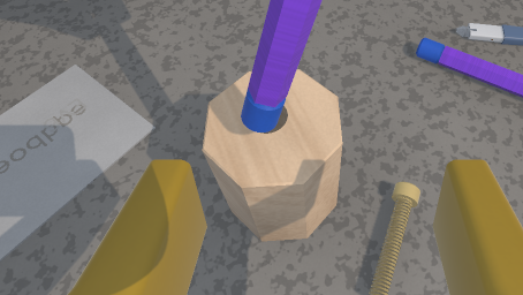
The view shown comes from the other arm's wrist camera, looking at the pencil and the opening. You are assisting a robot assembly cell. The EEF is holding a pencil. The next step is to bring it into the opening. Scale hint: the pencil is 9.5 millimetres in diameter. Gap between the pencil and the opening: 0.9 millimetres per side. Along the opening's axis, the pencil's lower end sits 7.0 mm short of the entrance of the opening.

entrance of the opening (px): (267, 116)
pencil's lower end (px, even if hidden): (258, 119)
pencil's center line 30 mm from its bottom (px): (285, 34)
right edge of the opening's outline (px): (287, 111)
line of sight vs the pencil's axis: 38.1 deg
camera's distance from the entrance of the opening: 11.7 cm
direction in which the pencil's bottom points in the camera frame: [-0.31, 0.66, 0.69]
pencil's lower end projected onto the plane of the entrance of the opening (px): (261, 133)
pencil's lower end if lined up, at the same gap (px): (265, 101)

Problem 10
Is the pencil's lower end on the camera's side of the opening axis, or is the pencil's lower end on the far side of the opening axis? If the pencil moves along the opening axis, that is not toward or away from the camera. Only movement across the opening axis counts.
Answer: camera's side

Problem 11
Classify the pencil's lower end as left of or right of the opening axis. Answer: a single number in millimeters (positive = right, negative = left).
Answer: -2.5

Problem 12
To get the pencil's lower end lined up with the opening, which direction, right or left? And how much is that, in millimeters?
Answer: right, 2.5 mm

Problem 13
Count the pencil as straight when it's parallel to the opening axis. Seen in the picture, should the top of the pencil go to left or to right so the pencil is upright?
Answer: left

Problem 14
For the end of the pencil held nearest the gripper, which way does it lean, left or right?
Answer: right

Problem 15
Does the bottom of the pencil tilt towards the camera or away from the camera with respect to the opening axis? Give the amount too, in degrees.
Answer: towards, 2.0 deg

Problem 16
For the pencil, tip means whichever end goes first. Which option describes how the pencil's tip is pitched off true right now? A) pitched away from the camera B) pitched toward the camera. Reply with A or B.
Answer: B
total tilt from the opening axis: 17.7 deg
